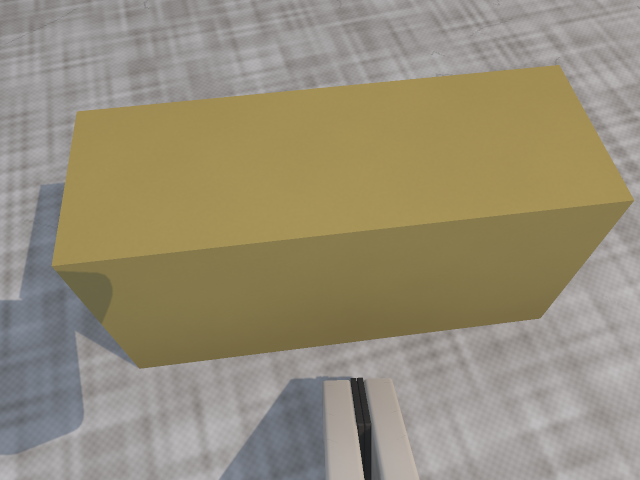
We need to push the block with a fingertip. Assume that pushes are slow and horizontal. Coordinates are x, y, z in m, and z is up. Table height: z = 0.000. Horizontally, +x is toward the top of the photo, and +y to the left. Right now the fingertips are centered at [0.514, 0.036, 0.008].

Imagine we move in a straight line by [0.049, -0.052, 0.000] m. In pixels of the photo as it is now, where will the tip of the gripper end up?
[516, 247]

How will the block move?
It slides, and turns counterclockwise by about 20° (seen from above).
